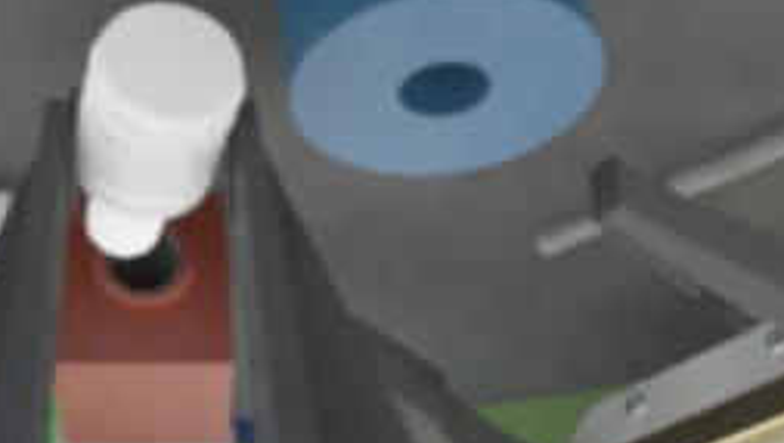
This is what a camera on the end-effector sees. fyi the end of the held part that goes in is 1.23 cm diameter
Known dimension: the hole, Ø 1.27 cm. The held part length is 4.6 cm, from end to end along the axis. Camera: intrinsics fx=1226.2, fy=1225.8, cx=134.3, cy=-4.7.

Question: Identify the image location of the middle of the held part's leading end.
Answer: (122, 224)

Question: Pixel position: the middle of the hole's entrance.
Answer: (144, 257)

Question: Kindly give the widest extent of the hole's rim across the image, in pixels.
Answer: 71

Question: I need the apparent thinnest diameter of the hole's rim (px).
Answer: 63

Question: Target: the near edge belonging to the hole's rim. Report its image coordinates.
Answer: (145, 290)

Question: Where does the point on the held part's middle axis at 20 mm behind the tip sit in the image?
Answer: (141, 159)

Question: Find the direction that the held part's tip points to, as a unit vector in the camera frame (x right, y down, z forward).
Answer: [-0.16, 0.65, 0.74]

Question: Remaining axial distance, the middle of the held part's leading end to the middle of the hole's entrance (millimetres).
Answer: 11 mm

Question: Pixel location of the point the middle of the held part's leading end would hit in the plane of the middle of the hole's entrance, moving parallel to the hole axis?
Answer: (124, 256)

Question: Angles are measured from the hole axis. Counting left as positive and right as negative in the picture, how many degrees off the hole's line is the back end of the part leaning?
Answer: -10°

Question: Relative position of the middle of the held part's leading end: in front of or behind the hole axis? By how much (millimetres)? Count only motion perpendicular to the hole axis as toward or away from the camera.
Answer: 0 mm

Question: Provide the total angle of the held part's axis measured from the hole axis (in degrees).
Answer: 10
